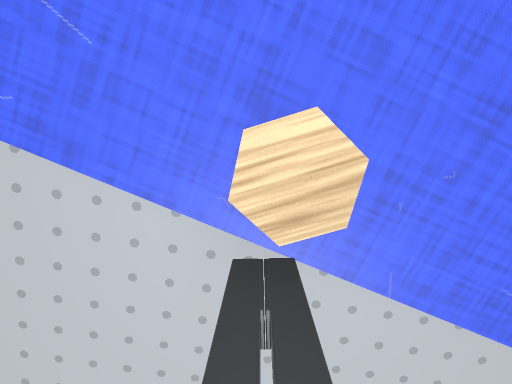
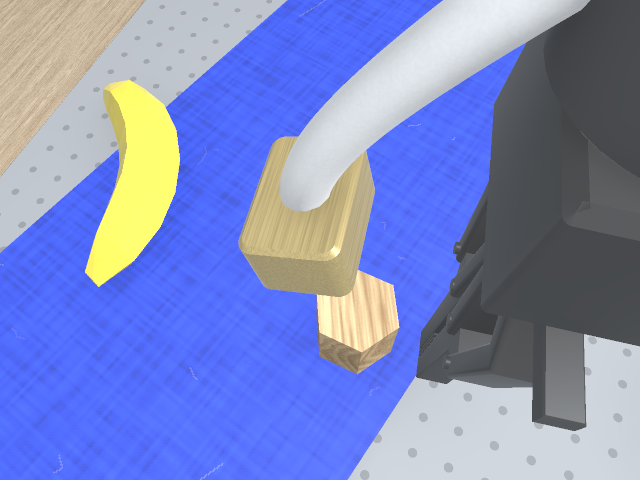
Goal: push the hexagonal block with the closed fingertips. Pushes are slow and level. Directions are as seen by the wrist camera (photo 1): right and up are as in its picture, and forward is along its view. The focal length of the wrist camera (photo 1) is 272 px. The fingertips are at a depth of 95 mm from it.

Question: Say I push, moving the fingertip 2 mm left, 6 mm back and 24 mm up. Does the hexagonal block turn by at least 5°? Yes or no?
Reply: Yes
